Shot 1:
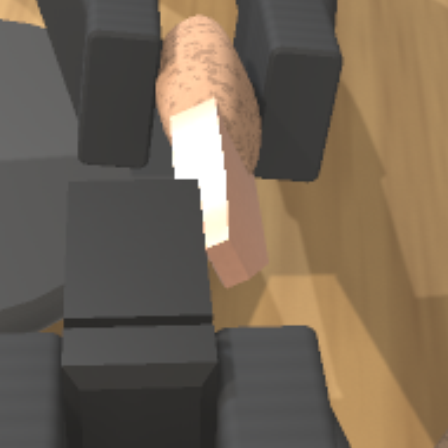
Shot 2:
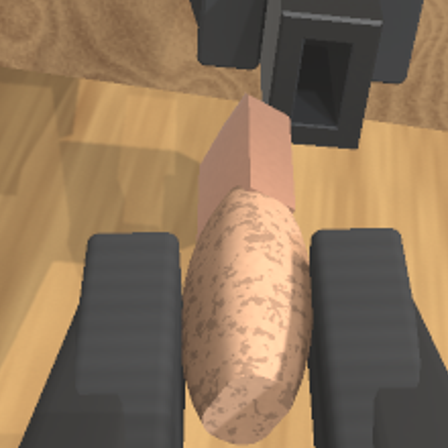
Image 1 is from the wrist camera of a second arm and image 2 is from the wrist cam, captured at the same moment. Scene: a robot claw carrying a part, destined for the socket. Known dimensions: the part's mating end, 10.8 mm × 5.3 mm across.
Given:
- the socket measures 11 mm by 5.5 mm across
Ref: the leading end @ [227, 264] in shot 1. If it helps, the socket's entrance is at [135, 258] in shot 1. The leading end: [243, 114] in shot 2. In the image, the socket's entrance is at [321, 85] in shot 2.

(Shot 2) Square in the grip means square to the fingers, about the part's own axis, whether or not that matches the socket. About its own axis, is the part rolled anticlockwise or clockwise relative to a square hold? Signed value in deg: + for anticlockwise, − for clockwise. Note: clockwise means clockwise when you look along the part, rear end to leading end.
-32.0
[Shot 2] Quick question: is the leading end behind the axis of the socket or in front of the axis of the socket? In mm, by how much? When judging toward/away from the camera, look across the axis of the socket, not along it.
behind, 1.3 mm
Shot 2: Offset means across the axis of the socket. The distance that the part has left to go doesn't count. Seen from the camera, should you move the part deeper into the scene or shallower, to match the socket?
Shallower
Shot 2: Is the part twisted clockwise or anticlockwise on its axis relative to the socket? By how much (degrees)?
clockwise, 25.0°
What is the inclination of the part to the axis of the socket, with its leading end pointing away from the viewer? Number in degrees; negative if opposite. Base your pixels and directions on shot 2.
-0.6
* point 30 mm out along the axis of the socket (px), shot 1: [130, 104]
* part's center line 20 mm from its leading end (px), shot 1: [214, 161]
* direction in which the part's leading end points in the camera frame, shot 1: [0.03, 0.64, -0.77]
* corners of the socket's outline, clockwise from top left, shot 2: [304, 39], [352, 44], [337, 127], [291, 123]
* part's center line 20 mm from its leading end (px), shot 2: [244, 218]
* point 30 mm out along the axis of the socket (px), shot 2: [338, 241]
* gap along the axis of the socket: 3.0 mm
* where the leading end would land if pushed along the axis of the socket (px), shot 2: [243, 100]
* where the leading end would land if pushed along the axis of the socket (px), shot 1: [229, 282]
